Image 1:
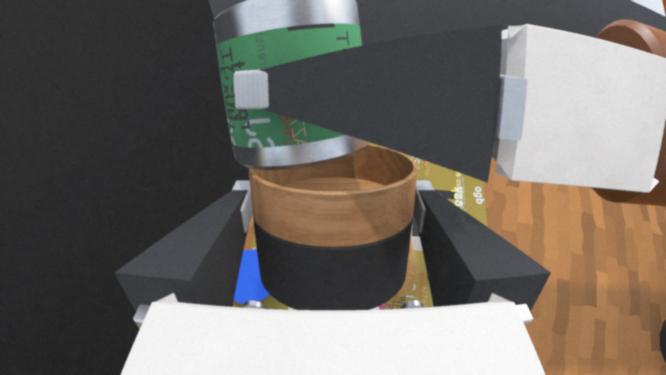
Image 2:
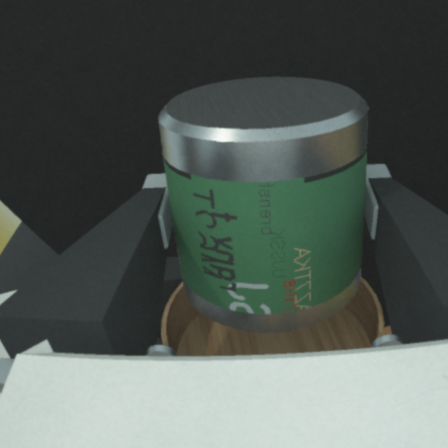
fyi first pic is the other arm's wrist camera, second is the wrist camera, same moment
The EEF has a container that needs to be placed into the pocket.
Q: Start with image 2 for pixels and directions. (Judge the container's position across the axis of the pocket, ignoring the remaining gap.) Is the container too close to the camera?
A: No.
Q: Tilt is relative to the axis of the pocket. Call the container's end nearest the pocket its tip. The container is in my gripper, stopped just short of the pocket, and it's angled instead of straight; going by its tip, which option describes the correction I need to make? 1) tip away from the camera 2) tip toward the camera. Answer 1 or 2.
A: 1
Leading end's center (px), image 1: (303, 149)
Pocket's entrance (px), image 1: (333, 161)
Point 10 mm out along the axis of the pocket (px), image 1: (333, 135)
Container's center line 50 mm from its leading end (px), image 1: (286, 19)
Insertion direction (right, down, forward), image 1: [0.00, 0.93, 0.36]
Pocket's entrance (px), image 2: (272, 315)
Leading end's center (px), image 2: (271, 278)
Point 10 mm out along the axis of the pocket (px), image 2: (270, 290)
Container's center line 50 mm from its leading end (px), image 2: (263, 116)
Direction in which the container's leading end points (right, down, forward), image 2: [0.04, 0.91, 0.42]
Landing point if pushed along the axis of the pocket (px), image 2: (272, 287)
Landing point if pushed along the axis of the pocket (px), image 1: (303, 159)
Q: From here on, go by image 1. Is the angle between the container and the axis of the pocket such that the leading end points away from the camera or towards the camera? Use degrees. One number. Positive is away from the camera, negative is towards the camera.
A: -1.2
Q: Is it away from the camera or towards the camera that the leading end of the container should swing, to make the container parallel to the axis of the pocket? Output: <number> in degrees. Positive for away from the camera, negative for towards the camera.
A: 1.2
